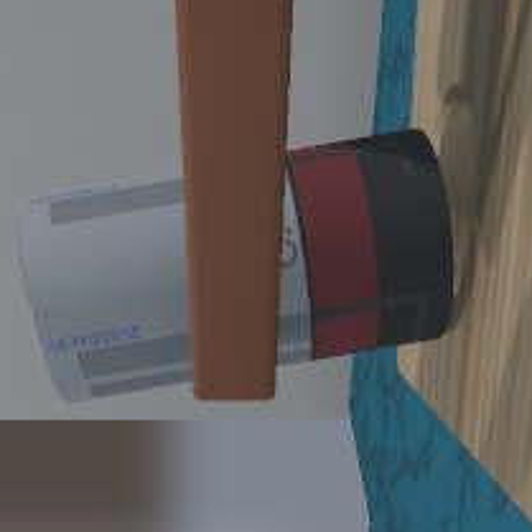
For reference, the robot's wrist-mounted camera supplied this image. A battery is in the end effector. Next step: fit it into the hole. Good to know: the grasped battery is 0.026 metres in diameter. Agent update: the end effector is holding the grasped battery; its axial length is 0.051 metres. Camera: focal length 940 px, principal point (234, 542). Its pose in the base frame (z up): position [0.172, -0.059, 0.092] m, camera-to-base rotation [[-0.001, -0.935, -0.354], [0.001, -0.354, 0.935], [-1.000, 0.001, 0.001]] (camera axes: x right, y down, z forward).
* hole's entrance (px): (445, 206)
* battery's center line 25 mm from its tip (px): (235, 270)
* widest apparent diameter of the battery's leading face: 211 px
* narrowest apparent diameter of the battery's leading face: 48 px
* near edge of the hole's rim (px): (469, 205)
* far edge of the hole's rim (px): (425, 208)
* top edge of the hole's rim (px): (452, 93)
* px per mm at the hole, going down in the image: 8.0
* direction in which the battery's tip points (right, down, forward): [0.99, -0.17, -0.02]
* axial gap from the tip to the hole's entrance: 3.3 mm
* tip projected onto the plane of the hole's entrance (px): (454, 236)
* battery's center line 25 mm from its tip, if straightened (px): (233, 236)
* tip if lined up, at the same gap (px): (420, 206)
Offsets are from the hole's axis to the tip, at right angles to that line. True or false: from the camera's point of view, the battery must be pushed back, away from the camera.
True
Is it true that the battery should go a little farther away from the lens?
Yes
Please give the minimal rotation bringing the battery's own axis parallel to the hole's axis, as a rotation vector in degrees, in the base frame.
[-3, 9, 0]
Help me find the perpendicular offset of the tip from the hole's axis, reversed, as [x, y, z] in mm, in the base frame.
[3.5, 6.7, 0.0]
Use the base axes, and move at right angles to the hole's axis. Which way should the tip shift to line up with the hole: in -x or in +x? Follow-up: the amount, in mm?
+x, 3.5 mm
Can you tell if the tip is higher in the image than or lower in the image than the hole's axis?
lower
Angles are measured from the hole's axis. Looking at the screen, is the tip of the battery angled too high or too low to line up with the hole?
Too high
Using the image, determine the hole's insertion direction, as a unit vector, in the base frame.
[0.00, 0.00, -1.00]
